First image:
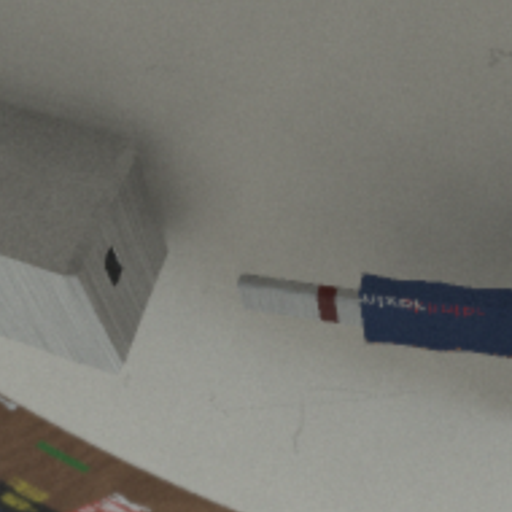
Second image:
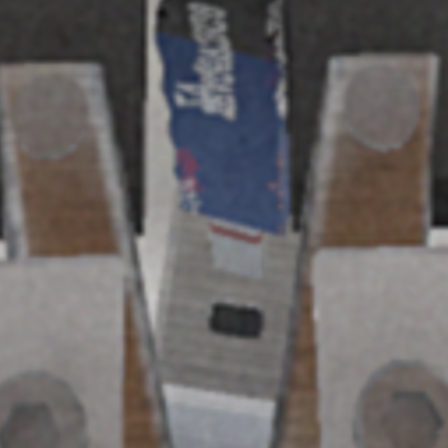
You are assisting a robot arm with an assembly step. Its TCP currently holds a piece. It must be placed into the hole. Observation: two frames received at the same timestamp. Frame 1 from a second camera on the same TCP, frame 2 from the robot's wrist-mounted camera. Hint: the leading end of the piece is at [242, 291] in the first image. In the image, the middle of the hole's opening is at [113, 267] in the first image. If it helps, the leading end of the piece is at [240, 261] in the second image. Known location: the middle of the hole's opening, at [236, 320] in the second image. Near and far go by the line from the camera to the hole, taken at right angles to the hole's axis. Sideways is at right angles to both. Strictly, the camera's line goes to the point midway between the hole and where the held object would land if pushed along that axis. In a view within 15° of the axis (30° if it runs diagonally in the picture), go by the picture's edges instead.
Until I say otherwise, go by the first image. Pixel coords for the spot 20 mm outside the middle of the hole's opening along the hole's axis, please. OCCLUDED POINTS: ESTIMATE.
[257, 305]
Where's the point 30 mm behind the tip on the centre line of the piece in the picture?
[482, 321]
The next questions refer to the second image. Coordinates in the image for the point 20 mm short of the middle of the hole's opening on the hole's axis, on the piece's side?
[237, 272]
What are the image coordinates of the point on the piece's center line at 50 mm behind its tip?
[222, 40]
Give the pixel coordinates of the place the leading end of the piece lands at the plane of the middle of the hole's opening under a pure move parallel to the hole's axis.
[238, 304]
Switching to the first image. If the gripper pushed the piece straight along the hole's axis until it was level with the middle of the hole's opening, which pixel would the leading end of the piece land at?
[117, 257]
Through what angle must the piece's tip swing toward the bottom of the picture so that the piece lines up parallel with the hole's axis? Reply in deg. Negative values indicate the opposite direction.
-4
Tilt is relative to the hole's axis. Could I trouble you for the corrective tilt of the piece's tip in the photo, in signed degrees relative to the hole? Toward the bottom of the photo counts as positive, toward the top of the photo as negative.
-4°
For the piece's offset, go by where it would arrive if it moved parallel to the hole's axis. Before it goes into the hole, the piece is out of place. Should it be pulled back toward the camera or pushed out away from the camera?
Pulled back
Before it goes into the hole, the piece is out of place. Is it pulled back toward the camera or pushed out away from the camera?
Pushed out
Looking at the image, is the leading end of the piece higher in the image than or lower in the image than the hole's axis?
higher
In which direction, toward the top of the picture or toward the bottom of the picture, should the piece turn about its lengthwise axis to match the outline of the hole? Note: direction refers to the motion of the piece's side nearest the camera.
down
